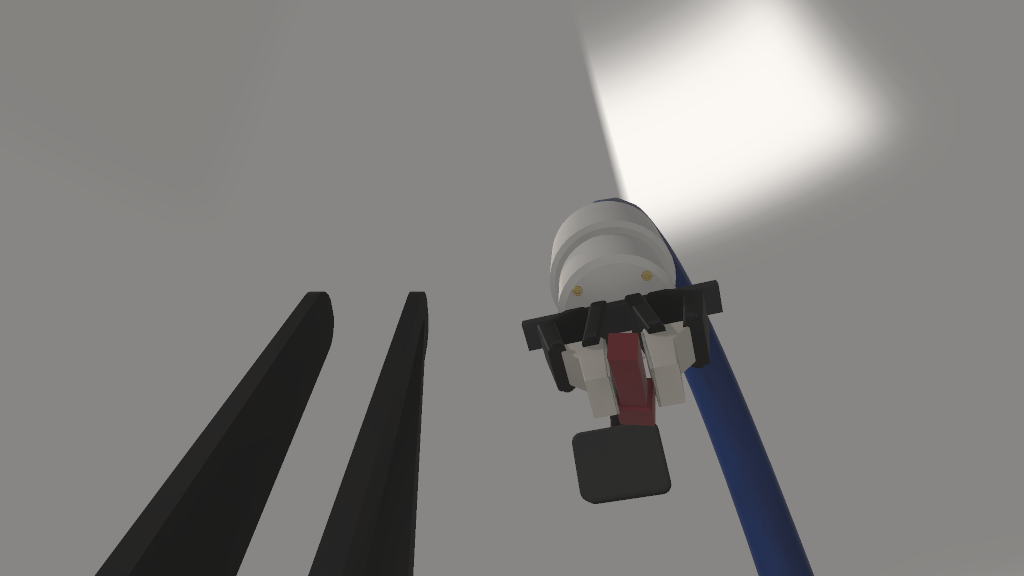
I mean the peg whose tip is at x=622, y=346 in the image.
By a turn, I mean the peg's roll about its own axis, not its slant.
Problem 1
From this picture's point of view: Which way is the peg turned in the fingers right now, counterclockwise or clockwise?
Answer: clockwise
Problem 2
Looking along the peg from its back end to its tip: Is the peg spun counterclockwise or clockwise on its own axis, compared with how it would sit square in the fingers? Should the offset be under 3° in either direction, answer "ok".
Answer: counterclockwise
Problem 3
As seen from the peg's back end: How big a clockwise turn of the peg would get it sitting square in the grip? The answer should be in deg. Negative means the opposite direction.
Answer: 13
